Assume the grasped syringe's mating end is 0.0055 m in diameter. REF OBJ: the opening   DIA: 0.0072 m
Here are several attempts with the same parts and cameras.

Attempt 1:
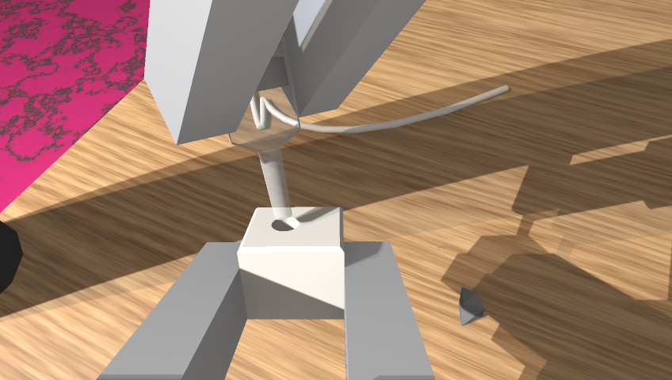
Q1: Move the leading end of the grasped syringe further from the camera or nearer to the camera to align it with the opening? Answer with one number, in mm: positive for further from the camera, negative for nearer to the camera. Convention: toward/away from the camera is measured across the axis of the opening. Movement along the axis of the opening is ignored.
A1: 2

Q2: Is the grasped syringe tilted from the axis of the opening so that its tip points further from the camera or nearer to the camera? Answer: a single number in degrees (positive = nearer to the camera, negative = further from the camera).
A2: 12
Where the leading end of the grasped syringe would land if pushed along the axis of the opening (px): (284, 227)
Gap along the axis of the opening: 3 mm

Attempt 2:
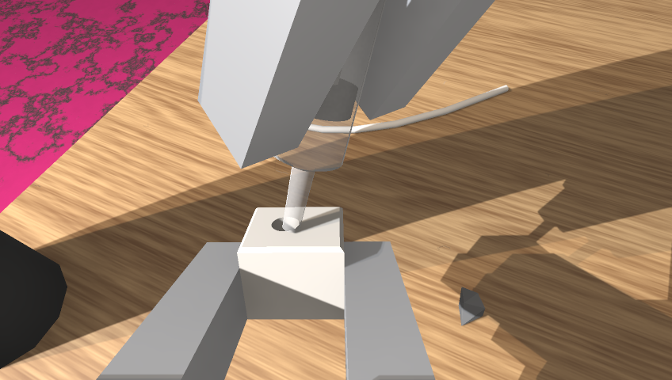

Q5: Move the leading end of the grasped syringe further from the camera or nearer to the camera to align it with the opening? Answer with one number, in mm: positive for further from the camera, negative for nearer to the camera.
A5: 3

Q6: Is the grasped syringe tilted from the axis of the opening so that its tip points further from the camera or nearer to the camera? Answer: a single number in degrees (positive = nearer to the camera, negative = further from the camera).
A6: -4
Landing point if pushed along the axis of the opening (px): (291, 229)
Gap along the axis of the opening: 1 mm

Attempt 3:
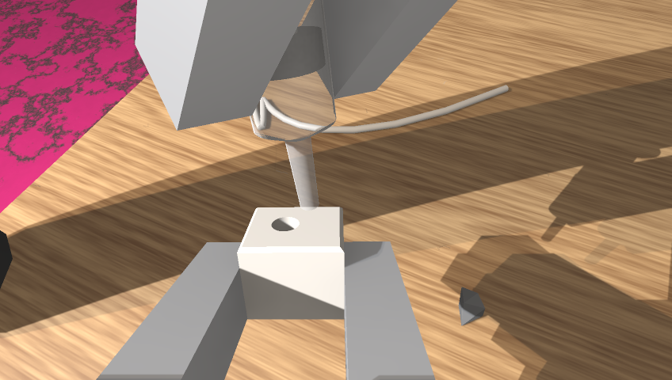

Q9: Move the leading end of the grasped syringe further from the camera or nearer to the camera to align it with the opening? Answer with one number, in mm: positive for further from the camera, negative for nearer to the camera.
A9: 7

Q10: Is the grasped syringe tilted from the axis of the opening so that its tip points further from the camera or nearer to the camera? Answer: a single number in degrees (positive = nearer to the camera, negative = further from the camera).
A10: -6
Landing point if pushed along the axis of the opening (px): (311, 237)
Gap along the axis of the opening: 9 mm

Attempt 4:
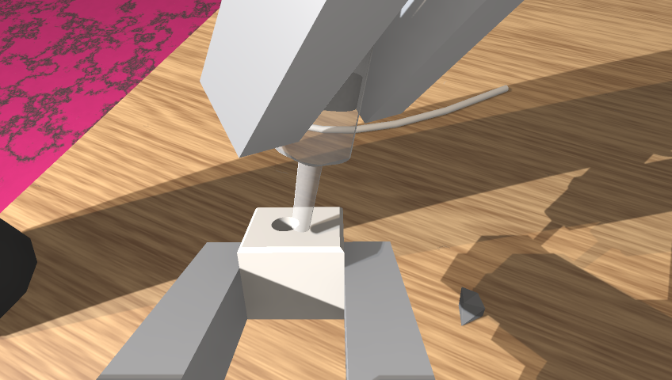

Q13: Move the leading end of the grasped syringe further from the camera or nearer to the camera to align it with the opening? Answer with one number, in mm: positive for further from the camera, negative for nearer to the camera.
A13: 6

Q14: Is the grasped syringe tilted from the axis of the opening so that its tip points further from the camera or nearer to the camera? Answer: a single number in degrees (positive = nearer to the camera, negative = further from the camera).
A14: -2
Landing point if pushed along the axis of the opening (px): (300, 234)
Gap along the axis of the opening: 2 mm

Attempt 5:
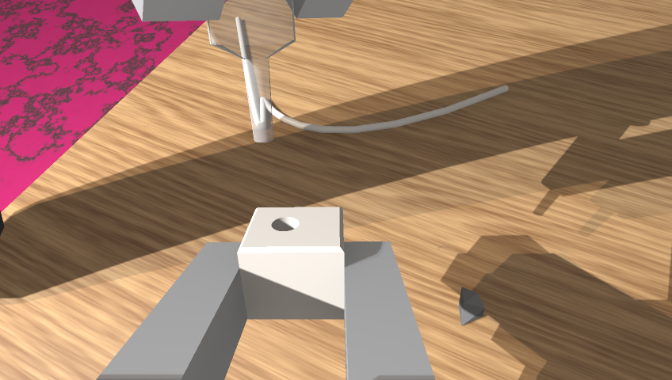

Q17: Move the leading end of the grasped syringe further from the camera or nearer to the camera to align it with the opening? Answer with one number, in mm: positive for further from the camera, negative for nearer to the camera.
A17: 1

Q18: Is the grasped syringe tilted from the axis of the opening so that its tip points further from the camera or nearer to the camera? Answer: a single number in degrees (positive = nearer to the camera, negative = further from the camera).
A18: 0
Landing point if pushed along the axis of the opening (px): (272, 227)
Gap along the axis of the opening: 24 mm

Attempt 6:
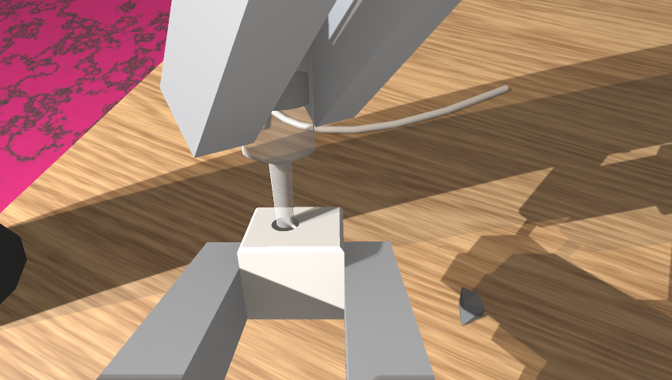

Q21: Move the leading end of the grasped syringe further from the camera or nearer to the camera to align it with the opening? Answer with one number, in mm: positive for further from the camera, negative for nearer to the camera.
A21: 0

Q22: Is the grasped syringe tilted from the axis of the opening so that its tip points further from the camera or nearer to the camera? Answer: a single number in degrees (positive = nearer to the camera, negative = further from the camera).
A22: 0
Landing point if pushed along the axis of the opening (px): (285, 223)
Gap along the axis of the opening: 0 mm

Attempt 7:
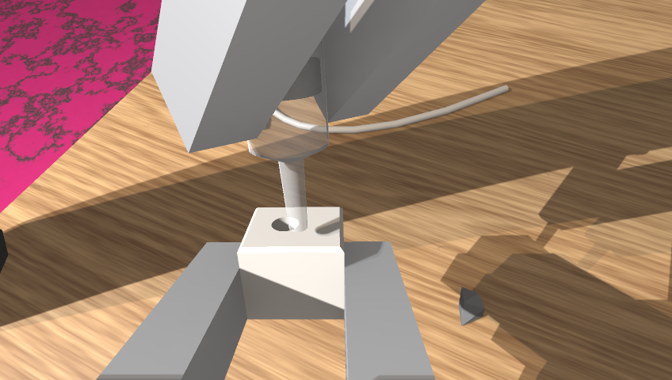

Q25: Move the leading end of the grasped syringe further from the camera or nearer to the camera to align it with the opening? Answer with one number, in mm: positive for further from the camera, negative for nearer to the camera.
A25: 8

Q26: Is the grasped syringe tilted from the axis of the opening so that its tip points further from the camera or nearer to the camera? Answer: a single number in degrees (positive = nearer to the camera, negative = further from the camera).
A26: 0
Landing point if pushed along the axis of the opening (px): (299, 240)
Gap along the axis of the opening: 4 mm
